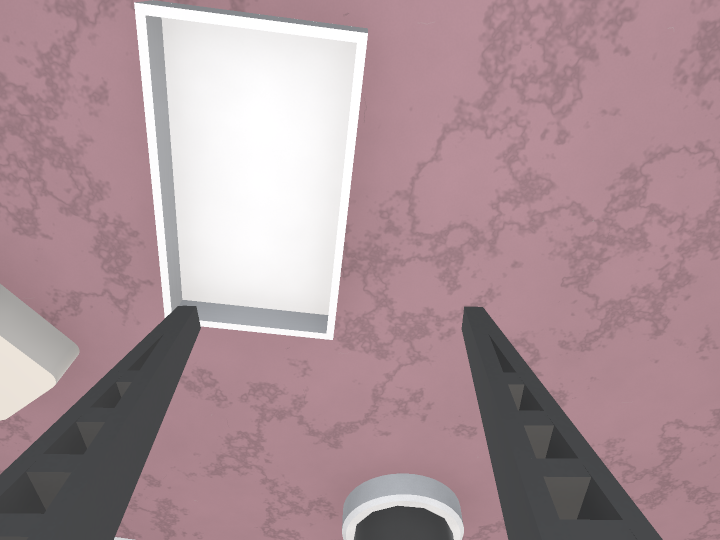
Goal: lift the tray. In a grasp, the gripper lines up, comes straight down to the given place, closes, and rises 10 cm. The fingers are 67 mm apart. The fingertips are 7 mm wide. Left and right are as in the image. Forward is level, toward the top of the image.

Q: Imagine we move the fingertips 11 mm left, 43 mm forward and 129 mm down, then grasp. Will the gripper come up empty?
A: No.

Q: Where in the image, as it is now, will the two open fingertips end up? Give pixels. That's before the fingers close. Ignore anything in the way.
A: [244, 59] and [399, 58]

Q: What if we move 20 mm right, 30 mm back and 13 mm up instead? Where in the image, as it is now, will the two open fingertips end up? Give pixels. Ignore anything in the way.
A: [279, 442] and [537, 444]

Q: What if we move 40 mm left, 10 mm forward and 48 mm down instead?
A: [114, 204] and [318, 203]

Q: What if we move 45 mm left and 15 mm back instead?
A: [41, 360] and [288, 361]

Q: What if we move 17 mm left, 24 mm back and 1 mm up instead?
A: [149, 390] and [392, 392]
